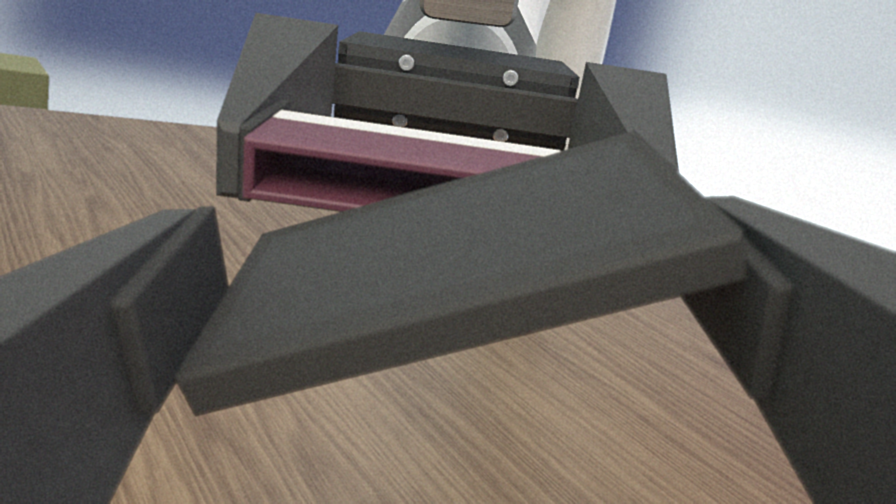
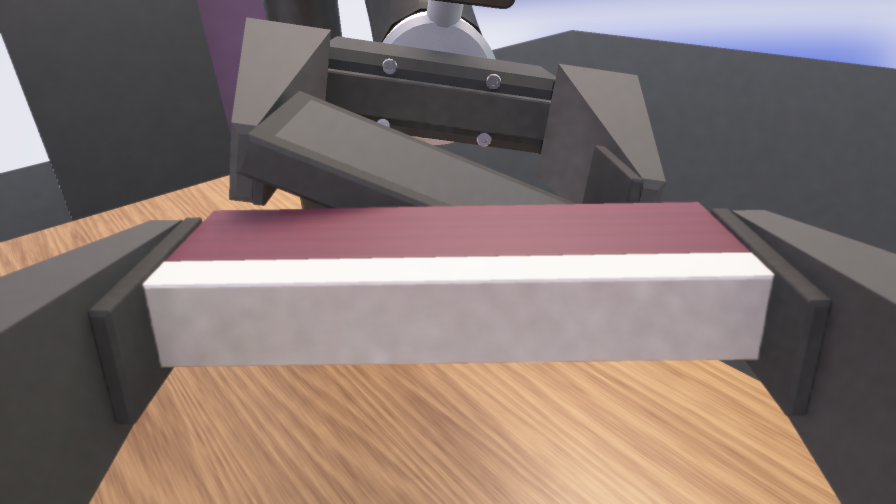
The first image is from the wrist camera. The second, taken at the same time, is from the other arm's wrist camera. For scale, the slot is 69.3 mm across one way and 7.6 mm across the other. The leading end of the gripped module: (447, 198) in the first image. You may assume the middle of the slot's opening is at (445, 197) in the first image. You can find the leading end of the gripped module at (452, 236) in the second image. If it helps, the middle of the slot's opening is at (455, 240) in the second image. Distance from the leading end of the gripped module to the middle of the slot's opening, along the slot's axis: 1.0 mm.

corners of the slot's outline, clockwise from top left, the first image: (253, 149), (640, 205), (630, 244), (252, 190)
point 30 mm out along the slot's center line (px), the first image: (439, 263)
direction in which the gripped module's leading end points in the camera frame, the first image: [0.00, -0.41, 0.91]
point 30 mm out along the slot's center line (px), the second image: (454, 182)
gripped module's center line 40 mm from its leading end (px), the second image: (445, 171)
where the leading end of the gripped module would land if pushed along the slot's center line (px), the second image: (452, 238)
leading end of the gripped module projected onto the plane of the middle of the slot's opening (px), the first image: (448, 197)
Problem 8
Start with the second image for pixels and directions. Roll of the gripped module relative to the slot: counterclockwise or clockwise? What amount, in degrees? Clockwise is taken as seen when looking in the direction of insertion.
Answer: counterclockwise, 24°
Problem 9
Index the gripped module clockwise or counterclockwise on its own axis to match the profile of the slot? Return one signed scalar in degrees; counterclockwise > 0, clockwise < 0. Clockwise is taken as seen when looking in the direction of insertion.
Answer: -24
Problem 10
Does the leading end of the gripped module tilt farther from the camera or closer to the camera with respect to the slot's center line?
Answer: closer
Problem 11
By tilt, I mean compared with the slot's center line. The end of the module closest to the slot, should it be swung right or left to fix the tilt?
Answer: It should be swung left.
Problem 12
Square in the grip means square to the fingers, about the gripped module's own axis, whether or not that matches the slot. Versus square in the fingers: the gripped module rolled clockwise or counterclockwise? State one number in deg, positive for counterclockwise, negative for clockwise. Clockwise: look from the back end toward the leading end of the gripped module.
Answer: 15
